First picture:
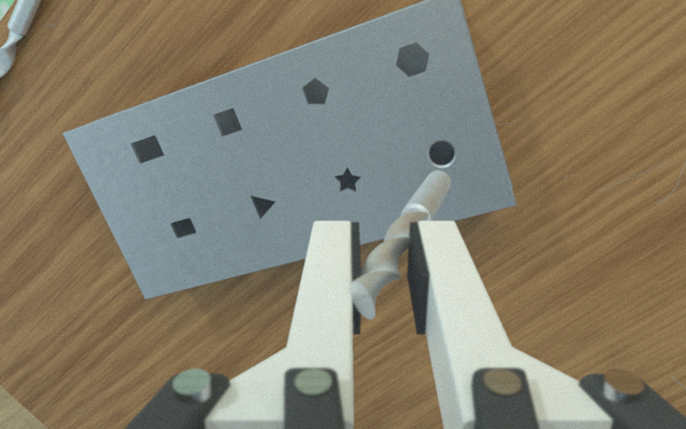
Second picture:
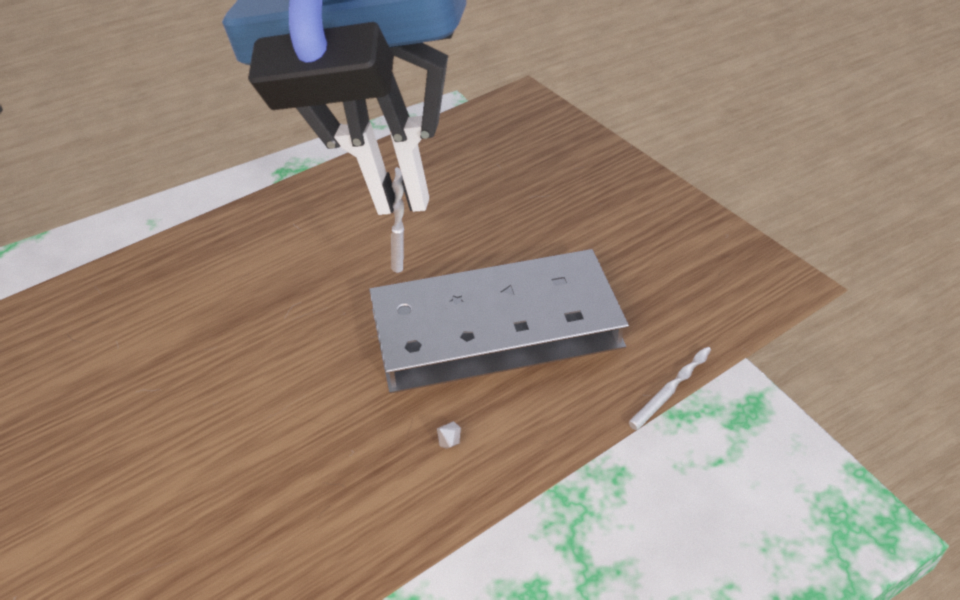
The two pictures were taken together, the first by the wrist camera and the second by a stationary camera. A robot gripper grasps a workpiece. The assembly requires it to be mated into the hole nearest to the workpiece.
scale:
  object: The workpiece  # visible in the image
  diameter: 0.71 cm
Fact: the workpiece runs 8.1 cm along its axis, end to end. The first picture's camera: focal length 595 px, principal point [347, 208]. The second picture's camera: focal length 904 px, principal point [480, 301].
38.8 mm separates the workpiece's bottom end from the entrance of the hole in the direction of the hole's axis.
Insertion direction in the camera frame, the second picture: [0.03, 0.70, 0.71]
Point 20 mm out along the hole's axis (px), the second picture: [401, 287]
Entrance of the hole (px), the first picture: [441, 153]
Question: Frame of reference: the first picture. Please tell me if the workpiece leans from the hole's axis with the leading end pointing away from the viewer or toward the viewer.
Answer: Away
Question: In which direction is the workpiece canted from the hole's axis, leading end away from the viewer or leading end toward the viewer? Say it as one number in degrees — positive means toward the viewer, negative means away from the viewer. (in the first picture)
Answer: -4
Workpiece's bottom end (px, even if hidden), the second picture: [397, 268]
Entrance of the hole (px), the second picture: [404, 309]
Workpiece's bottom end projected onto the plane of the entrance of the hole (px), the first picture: [443, 146]
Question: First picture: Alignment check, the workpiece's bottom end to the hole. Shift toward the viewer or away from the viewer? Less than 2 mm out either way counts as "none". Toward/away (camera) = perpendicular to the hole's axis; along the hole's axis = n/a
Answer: Away
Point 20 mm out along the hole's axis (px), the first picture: [439, 171]
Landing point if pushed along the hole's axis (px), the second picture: [402, 312]
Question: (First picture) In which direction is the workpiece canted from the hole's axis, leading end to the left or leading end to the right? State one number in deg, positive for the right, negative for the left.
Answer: 7
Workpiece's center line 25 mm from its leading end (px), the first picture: [423, 205]
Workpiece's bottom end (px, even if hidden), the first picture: [438, 182]
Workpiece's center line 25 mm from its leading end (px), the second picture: [397, 241]
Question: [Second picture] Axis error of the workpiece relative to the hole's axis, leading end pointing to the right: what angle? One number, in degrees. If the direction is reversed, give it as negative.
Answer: -5
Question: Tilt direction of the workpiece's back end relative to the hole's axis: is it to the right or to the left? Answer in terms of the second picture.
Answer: Right
